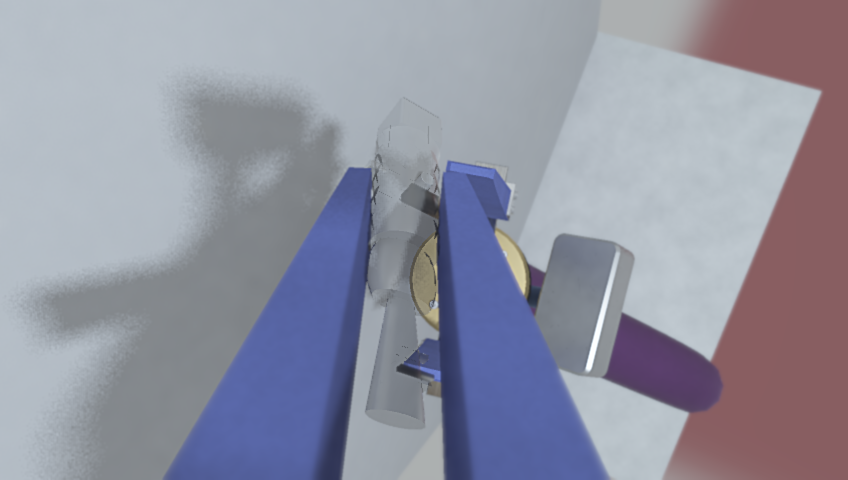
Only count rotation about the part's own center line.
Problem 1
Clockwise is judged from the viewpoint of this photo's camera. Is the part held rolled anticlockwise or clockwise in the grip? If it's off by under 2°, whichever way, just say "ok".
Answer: clockwise

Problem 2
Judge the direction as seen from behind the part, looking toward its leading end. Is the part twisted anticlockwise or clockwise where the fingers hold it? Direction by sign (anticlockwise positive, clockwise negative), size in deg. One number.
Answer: -31
